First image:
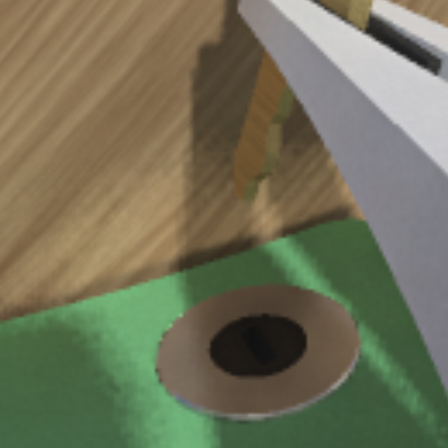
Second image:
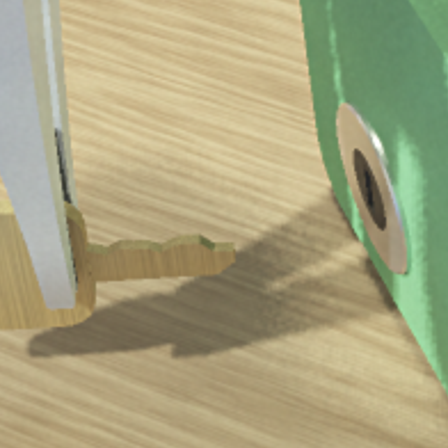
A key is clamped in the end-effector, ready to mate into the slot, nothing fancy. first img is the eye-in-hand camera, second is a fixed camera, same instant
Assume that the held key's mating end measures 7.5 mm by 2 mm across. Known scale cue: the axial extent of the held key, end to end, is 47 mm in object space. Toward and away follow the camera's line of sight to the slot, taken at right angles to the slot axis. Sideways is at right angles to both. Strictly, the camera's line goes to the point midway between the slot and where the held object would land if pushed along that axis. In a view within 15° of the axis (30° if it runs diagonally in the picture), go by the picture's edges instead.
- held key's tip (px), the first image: (244, 197)
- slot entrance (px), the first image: (258, 345)
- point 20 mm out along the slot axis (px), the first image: (255, 226)
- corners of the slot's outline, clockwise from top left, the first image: (238, 331), (256, 325), (278, 359), (260, 365)
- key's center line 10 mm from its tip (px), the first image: (266, 127)
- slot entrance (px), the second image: (369, 189)
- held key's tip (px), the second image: (234, 251)
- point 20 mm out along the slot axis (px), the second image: (249, 231)
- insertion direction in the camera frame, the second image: [0.92, -0.30, 0.26]
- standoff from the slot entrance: 0.0229 m
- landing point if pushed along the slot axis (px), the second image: (371, 203)
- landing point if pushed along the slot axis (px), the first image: (249, 333)
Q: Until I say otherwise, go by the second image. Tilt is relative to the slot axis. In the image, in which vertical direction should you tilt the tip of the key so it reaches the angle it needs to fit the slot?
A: Up
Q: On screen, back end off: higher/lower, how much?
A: Higher, 15.5°
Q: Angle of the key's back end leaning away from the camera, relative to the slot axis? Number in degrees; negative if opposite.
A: 13.9
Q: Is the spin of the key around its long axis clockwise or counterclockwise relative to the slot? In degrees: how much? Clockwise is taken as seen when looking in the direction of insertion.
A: 1.9° counterclockwise
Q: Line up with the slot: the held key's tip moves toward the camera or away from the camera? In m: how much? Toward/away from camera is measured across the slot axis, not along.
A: 0.0020 m toward
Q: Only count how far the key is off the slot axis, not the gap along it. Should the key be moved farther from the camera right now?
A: No
